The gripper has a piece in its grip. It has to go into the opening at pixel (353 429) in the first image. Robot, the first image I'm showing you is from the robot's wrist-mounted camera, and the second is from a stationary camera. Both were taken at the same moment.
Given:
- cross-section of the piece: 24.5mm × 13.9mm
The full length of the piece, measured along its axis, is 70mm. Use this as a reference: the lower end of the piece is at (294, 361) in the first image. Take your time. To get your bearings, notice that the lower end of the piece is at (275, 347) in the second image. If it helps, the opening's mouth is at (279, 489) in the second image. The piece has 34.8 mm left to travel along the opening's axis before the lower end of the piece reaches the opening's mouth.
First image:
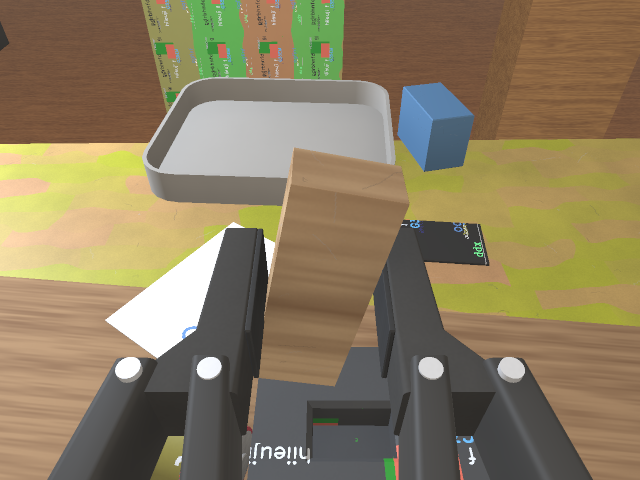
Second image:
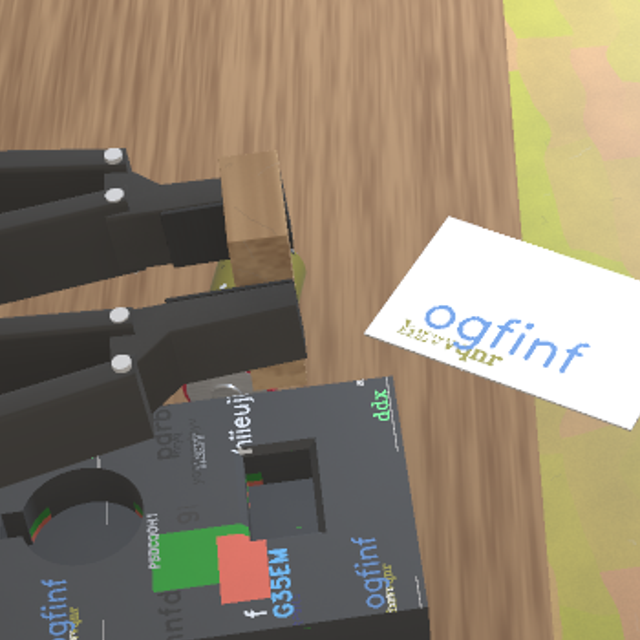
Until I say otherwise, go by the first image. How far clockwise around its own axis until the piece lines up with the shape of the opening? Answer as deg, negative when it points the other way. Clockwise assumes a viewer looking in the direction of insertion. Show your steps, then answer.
Across its tip, its midline runs from (254, 357) to (334, 366)
Matched to the opening, that would run from (254, 356) to (334, 366)
So it's rolled about 0°
=> 0

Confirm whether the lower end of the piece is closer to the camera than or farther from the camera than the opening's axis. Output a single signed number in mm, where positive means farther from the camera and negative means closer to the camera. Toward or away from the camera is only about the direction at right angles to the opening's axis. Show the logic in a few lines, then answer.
The first image: tip at (294, 361), opening at (353, 429)
The second image: tip at (275, 347), opening at (279, 489)
Let g be the gap along the axis, d the offset away from the first image's camera, and s the offset to the right in the first image
s ≈ -19.4 mm
In the first image it looks 16.9 mm out along the axis: 0.45 g + 0.88 d + 0.1 s = 16.9
In the second image it looks 36.7 mm out along the axis: 0.63 g - 0.05 d - 0.78 s = 36.7
Solving: g = 34.5 mm, d = 3.8 mm
=> 3.8

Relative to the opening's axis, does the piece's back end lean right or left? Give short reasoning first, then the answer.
Tip at (294, 361)
50 mm back along its center line: (329, 242)
If it were straight, that would be at (287, 239)
The difference has a component of 42.1 px right
At about 4.22 px/mm, that's 42.1 / 4.22 = 10.0 mm
Its back end leans asin(10.0 / 50) = 12° that way, so its tip points left
=> right
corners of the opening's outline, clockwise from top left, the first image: (312, 405), (392, 405), (398, 455), (311, 455)
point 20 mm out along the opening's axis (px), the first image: (356, 399)
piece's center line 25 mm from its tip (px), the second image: (268, 296)
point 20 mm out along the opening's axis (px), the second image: (272, 441)
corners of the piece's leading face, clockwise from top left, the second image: (245, 310), (297, 304), (307, 384), (253, 391)
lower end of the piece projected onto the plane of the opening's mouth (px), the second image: (288, 432)
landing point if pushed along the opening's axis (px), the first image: (298, 418)
